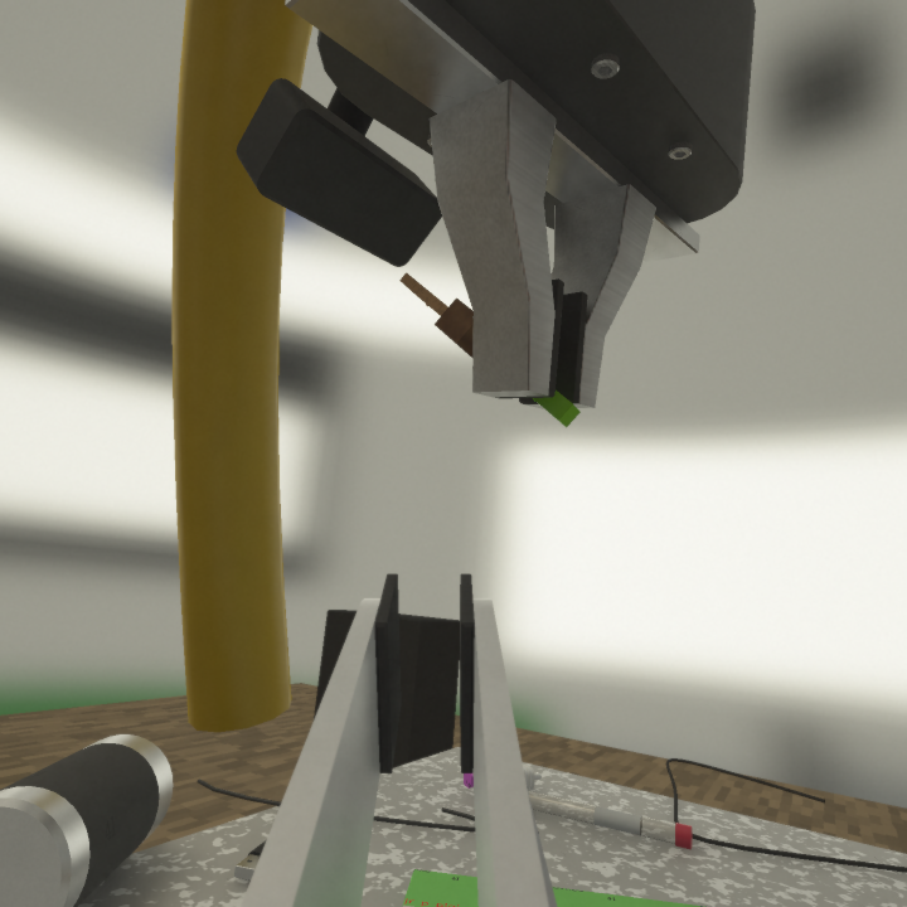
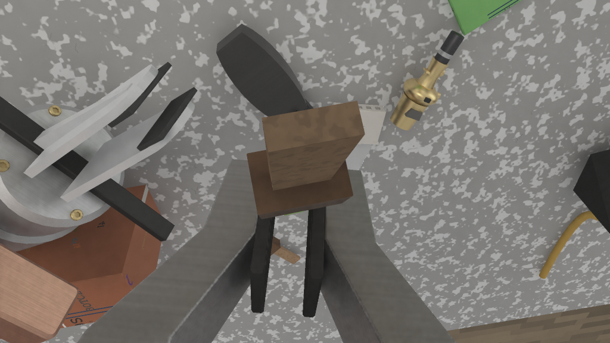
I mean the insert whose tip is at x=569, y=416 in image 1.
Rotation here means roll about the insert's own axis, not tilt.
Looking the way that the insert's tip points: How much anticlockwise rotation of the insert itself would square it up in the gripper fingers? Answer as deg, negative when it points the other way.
-16
